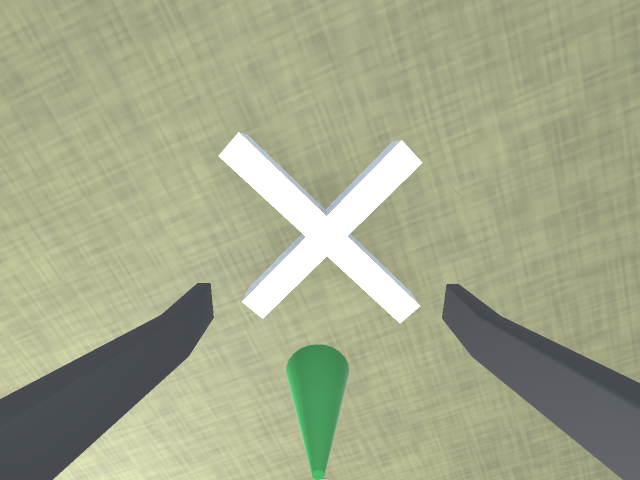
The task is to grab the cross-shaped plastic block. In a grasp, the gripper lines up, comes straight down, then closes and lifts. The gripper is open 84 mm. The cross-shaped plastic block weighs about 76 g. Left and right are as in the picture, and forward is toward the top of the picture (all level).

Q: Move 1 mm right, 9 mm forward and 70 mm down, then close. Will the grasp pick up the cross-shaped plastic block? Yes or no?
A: Yes

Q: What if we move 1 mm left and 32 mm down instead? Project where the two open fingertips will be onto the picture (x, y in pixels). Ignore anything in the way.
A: [234, 268] and [414, 269]

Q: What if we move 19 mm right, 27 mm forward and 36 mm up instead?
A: [232, 263] and [605, 265]
